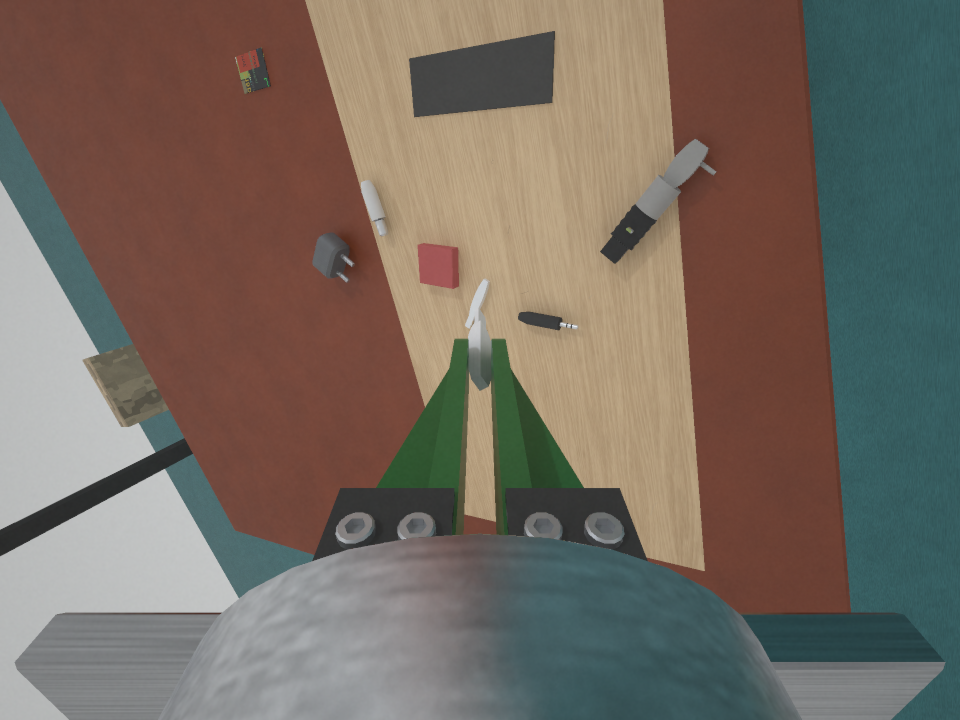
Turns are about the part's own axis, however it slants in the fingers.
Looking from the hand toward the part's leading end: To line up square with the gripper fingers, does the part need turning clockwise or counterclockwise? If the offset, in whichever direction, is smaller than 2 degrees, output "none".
clockwise

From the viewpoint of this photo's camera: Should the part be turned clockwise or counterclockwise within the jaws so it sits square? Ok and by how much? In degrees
clockwise, 32 degrees

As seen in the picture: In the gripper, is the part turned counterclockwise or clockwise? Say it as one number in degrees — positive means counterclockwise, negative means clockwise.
32

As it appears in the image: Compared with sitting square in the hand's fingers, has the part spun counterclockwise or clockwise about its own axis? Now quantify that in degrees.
counterclockwise, 32 degrees
